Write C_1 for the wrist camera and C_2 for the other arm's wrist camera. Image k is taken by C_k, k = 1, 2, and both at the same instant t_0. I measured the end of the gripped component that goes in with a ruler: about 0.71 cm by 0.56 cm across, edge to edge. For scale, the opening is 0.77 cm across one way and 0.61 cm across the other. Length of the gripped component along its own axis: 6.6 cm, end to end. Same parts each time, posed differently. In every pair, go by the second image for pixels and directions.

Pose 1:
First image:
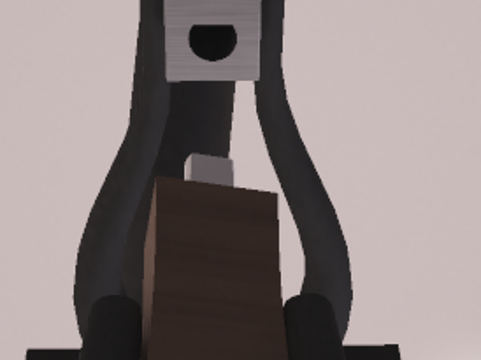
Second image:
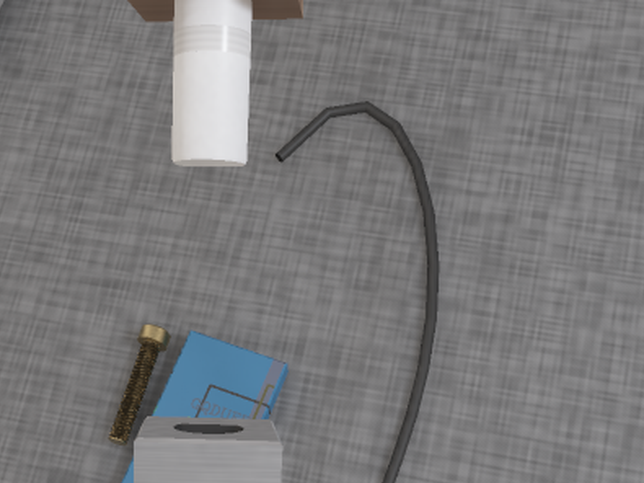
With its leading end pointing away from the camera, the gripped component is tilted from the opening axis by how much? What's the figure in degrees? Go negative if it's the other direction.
0.0

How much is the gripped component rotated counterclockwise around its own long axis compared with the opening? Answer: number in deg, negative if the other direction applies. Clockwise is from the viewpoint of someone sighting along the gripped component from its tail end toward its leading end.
-10.0

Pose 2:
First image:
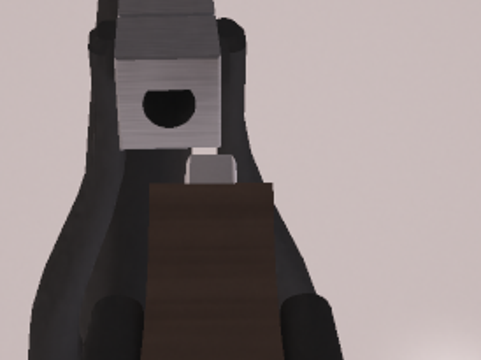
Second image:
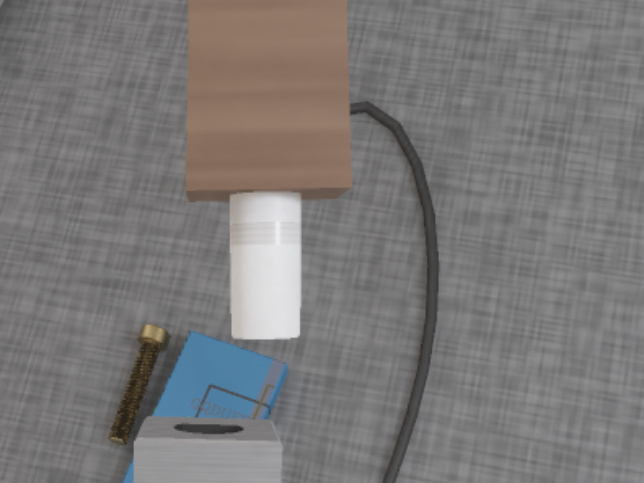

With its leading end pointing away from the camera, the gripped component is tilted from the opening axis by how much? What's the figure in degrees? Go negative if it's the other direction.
-0.2

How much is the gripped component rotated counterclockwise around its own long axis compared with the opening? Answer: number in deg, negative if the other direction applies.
0.0
